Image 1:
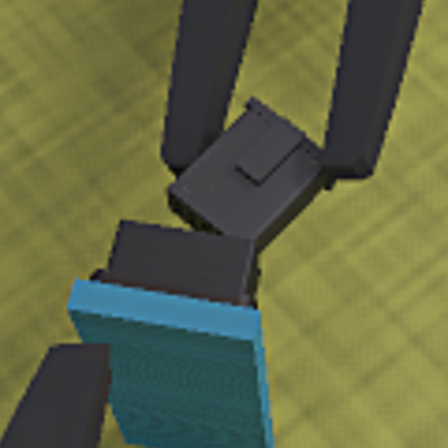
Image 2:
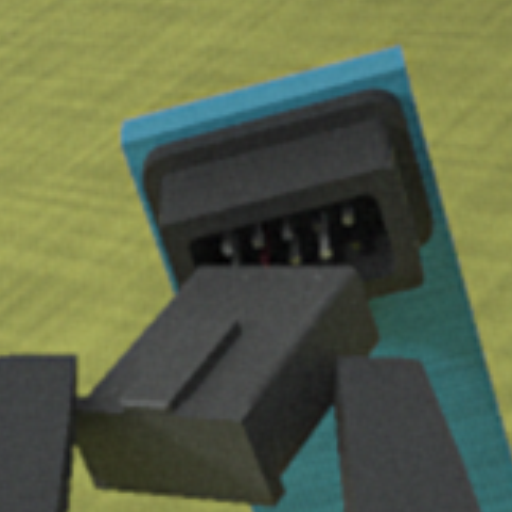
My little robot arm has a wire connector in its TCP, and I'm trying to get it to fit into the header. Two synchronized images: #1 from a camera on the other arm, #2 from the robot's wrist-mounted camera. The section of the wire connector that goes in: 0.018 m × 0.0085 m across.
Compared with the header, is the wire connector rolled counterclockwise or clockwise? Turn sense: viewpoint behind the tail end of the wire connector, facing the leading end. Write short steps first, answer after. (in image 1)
Across its leading end, its midline runs from (166, 198) to (244, 262)
Matched to the header, that would run from (166, 200) to (244, 261)
So it's rolled about 3° counterclockwise
Answer: Counterclockwise

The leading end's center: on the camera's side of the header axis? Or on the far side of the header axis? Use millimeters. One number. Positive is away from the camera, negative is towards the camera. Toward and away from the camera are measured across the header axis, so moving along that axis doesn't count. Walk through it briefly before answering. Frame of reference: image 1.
Image 1: leading end at (204, 230), header at (191, 248)
Image 2: leading end at (288, 302), header at (292, 256)
Let g be the gap along the axis, d the offset away from image 1's camera, and s the offset to the right in image 1
s ≈ 1.5 mm
In image 1 it looks 3.5 mm out along the axis: 0.91 g - 0.42 d = 3.5
In image 2 it looks 4.3 mm out along the axis: 0.51 g + 0.79 d + 0.33 s = 4.3
Solving: g = 4.7 mm, d = 1.8 mm
Answer: 1.8

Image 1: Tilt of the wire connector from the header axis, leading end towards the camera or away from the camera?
Away

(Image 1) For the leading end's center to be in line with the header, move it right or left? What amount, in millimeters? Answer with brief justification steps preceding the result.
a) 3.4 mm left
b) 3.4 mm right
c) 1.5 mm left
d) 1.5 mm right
Leading end at (204, 230), header at (191, 248)
Gap along the axis ≈ 4.7 mm
Pushed straight in, it lands at (198, 254)
Its miss has a component of 8.8 px right
Scale that way ≈ 5.98 px/mm
Offset = 8.8 / 5.98 = 1.5 mm
Answer: c

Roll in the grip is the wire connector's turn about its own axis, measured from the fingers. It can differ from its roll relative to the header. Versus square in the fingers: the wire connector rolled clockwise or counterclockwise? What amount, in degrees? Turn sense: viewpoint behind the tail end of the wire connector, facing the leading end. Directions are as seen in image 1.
Counterclockwise, 22°

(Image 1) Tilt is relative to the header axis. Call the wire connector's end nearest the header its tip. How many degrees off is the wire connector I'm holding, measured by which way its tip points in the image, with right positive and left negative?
-30°
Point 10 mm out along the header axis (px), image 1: (204, 196)
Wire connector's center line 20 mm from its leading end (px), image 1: (282, 152)
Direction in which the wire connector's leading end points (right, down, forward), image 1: [-0.67, 0.68, -0.30]
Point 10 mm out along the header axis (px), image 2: (296, 312)
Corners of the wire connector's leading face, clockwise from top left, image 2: (197, 264), (357, 264), (384, 342), (225, 337)
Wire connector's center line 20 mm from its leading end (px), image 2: (182, 433)
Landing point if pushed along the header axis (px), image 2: (286, 276)
